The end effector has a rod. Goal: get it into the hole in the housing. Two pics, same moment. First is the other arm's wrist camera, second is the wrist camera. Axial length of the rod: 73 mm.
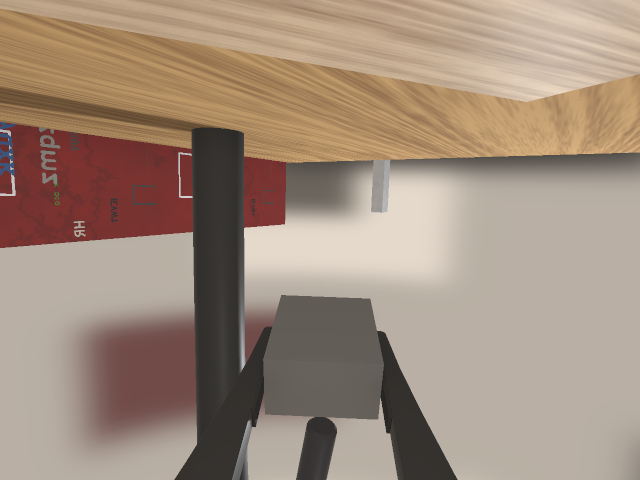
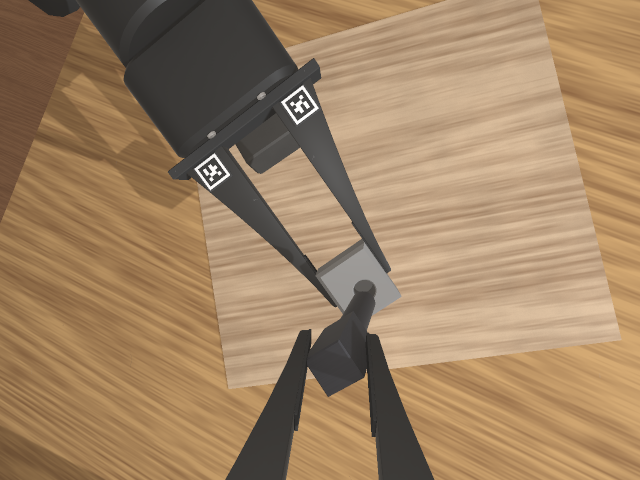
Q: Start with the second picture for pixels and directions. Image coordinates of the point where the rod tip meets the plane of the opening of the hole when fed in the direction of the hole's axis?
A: x=361, y=289
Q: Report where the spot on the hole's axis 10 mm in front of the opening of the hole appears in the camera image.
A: x=365, y=295
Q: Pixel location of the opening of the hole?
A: x=364, y=290
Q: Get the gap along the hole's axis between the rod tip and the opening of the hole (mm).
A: 23.6 mm
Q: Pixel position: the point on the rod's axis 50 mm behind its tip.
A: x=346, y=340
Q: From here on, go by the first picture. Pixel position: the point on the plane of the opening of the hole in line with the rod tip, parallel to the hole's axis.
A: x=324, y=374
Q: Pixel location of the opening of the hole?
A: x=327, y=371
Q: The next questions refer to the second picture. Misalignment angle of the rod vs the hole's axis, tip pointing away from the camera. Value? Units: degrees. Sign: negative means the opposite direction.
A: 2
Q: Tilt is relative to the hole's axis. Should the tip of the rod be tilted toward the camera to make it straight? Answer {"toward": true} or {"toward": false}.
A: {"toward": true}
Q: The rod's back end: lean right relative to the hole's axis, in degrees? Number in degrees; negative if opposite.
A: -10
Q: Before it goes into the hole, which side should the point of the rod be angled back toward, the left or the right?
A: It should be angled back toward the left.
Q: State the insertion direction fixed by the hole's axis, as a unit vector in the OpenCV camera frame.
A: [0.07, -0.13, 0.99]
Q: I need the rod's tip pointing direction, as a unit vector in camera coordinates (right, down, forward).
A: [0.25, -0.12, 0.96]
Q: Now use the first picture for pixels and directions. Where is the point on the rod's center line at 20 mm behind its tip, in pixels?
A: x=313, y=467
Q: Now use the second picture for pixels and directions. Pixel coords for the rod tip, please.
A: x=363, y=302
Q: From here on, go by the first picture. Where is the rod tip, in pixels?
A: x=322, y=425
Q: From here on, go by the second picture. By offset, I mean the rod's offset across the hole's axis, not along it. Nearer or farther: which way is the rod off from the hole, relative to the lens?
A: Nearer
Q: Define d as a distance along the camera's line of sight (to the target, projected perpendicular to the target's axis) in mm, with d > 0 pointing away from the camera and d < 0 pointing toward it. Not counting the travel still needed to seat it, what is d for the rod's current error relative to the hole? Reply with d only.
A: -0.9
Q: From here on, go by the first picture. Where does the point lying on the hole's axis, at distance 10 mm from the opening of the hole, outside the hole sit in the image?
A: x=326, y=394
